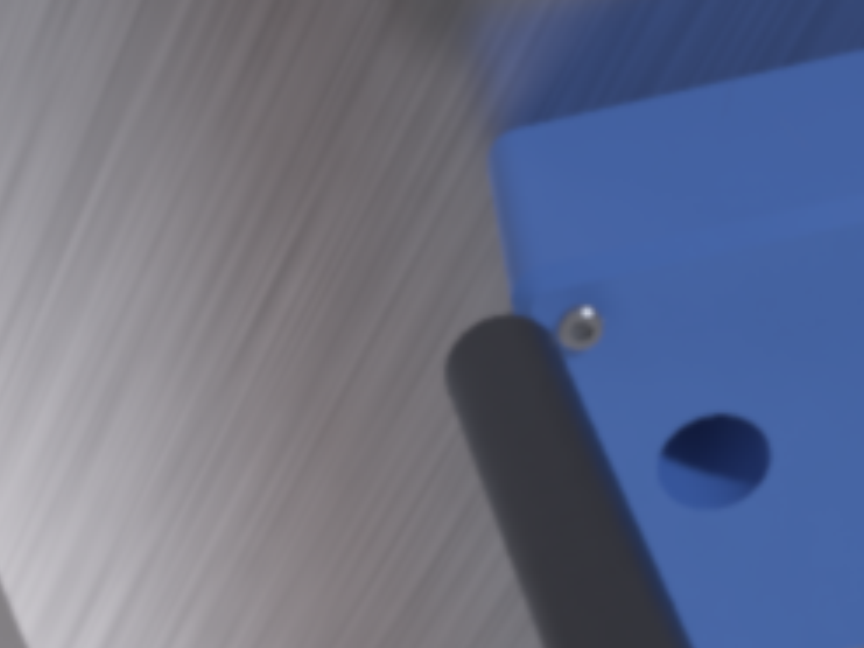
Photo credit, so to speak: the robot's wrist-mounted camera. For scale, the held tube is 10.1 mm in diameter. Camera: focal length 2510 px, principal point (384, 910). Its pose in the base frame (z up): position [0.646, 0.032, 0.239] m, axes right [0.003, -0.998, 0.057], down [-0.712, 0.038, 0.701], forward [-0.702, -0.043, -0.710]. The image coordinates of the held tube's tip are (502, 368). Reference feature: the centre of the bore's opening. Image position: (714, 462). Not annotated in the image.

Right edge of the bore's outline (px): (770, 449)
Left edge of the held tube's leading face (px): (445, 386)
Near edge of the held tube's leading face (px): (489, 317)
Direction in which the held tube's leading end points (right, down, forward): [-0.16, -0.64, 0.75]
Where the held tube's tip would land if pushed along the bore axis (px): (494, 321)
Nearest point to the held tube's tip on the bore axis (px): (726, 511)
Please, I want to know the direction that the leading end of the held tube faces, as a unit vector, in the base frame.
[-0.07, 0.11, -0.99]
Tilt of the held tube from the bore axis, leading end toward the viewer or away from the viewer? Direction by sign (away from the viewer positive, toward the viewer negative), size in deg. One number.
2
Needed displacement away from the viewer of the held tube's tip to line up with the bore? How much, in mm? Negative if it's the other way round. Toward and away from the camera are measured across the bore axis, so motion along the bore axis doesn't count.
19.9
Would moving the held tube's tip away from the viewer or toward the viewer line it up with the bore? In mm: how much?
19.9 mm away
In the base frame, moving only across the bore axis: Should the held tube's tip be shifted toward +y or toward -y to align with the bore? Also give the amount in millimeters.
20.6 mm -y
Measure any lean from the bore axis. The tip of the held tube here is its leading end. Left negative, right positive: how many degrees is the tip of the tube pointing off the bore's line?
-7°
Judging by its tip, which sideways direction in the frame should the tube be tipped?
Right
